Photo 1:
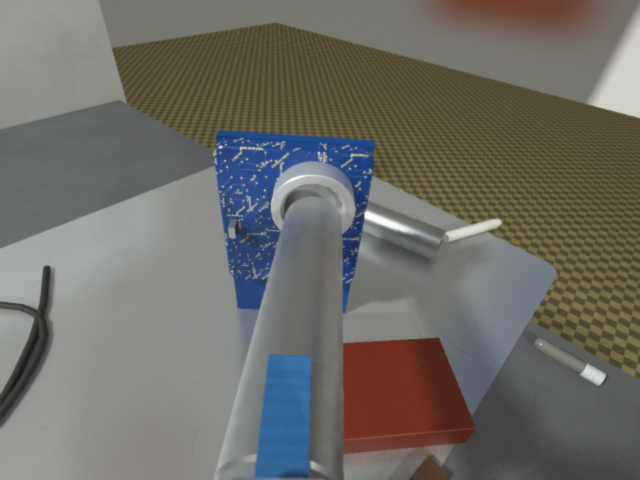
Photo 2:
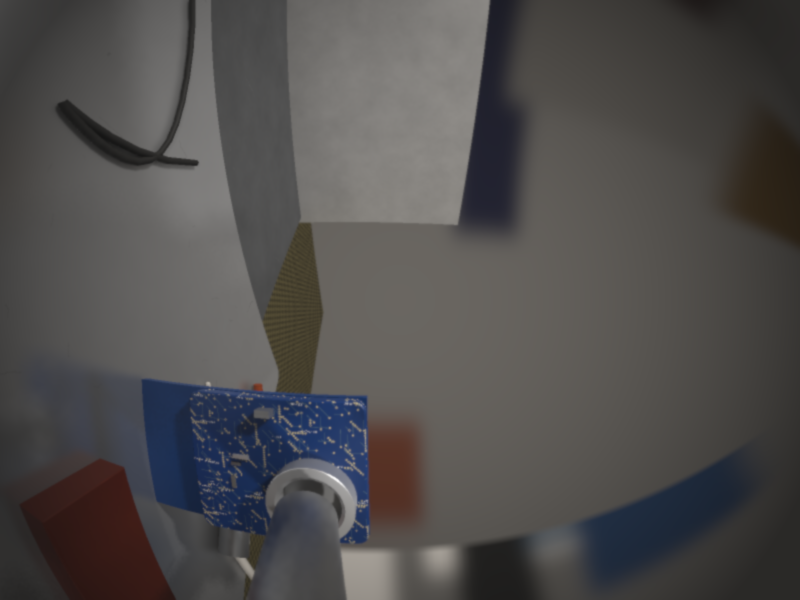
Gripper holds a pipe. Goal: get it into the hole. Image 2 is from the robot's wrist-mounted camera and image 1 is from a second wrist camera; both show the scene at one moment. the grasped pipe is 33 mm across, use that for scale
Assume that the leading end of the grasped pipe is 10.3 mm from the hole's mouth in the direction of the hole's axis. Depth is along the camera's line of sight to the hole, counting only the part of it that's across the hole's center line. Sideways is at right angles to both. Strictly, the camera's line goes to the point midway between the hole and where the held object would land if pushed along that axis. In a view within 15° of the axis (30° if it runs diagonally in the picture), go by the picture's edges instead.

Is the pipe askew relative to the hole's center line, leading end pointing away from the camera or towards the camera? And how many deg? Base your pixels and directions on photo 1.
9 deg away
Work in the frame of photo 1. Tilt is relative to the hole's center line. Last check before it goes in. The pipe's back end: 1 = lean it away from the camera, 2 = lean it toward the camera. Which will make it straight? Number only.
1
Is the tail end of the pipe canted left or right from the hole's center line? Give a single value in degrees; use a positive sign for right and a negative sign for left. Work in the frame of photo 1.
-3
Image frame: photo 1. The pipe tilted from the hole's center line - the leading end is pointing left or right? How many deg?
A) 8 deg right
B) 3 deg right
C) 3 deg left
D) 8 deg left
B
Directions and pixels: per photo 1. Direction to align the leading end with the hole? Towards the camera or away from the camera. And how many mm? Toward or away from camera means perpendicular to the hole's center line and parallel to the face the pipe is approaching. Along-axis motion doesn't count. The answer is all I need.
0.0 mm
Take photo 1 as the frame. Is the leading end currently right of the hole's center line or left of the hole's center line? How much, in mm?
0.4 mm right
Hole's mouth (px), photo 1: x=313, y=212
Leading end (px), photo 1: x=313, y=222
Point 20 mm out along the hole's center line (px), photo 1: x=312, y=233
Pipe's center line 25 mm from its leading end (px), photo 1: x=310, y=246
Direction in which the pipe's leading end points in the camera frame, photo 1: [0.05, -0.53, 0.85]
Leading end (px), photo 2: x=305, y=518
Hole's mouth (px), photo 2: x=309, y=508
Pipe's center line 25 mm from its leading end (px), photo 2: x=302, y=542
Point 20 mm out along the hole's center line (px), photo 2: x=301, y=527
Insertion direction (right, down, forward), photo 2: [-0.07, 0.13, 0.99]
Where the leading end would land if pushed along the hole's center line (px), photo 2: x=309, y=509
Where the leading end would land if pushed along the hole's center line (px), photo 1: x=313, y=212
